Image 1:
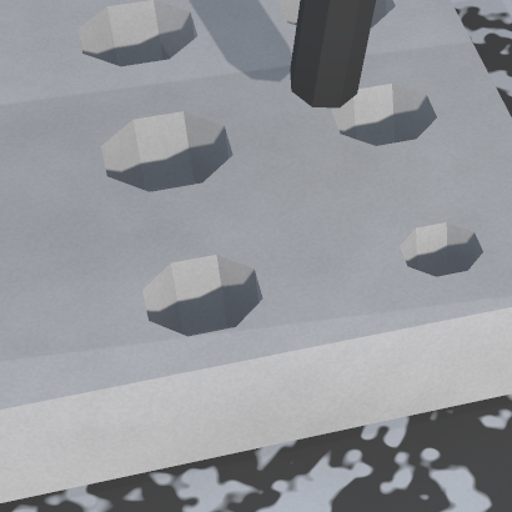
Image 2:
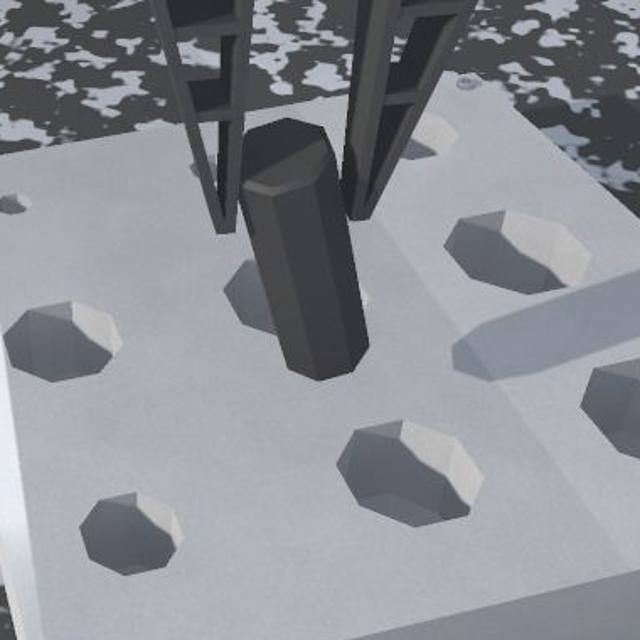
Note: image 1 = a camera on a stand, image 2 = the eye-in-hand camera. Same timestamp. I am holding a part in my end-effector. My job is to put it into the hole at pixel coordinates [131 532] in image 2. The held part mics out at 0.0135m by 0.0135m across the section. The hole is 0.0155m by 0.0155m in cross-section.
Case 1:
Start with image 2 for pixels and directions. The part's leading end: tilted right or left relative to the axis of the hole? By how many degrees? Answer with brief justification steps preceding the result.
Leading end at [324, 347]
30 mm back along its center line: [296, 229]
If it were straight, that would be at [344, 196]
The difference has a component of 47.4 px left
At about 7.07 px/mm, that's 47.4 / 7.07 = 6.7 mm
Its rear end leans asin(6.7 / 30) = 13° that way, so its leading end points right
Final answer: Right, 13°
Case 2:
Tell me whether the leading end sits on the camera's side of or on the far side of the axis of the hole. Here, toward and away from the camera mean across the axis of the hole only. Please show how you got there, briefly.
Image 2: leading end at [324, 347], hole at [131, 532]
Image 1: leading end at [323, 84], hole at [441, 249]
Let g be the gap along the axis, d the offset away from image 2's camera, and s the offset to the right in image 2
s ≈ 28.8 mm
In image 2 it looks 29.6 mm out along the axis: 0.62 g + 0.78 d - 0.1 s = 29.6
In image 1 it looks -23.6 mm across the axis (right is positive): -0.99 d + 0.14 s = -23.6
Solving: g = 17.3 mm, d = 27.9 mm
Final answer: Far side
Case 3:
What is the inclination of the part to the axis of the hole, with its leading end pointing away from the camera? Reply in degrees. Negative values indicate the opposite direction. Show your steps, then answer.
If it were straight, the part would be seen about 48° from end-on
It's seen about 35° from end-on
Its rear end leans 48 - 35 = 13° towards the camera, so its leading end points away from the camera
Final answer: 13
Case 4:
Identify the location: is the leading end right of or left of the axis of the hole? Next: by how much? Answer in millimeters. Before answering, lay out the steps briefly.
Leading end at [324, 347], hole at [131, 532]
Gap along the axis ≈ 17.4 mm
Pushed straight in, it lands at [314, 420]
Its miss has a component of 175.9 px right
Scale that way ≈ 6.1 px/mm
Offset = 175.9 / 6.1 = 28.8 mm
Final answer: Right, 28.8 mm
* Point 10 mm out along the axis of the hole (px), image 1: [440, 210]
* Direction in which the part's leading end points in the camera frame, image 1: [-0.22, 0.53, 0.82]
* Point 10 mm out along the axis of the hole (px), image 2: [130, 491]
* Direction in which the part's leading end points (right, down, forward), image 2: [0.32, 0.61, 0.72]
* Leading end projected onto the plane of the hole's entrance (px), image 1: [328, 152]
